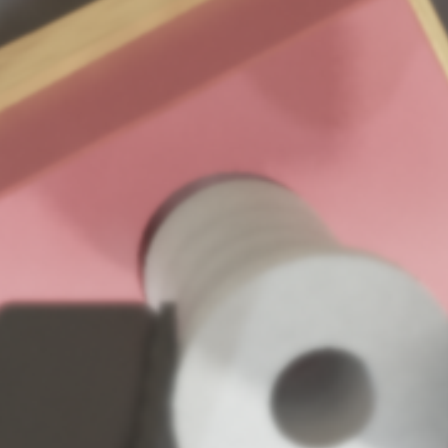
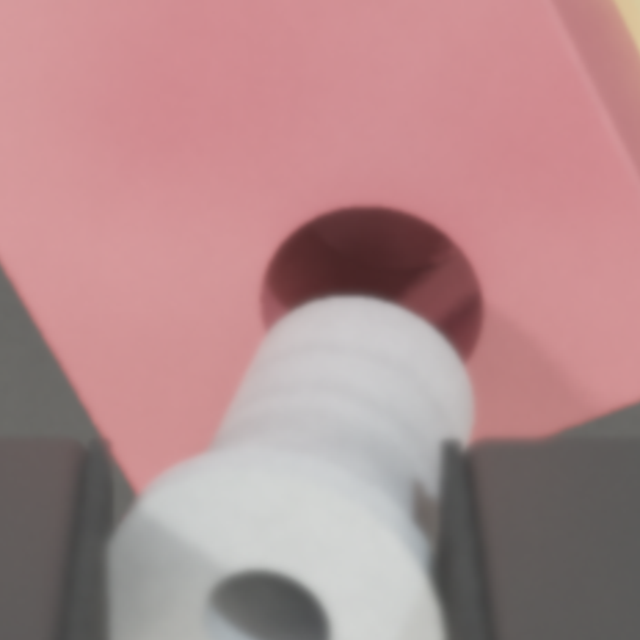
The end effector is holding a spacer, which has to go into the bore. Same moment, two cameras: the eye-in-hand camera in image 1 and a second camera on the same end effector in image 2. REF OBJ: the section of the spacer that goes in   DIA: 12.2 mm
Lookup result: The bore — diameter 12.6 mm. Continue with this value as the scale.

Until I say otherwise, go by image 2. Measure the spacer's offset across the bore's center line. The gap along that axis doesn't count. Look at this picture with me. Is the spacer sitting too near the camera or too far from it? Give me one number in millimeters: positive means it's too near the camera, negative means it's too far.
-1.8 mm
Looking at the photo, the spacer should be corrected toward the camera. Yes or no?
Yes
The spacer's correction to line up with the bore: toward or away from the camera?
Toward
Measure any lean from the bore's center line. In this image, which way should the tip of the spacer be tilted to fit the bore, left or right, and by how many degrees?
Left, 7 degrees
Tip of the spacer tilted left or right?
Right
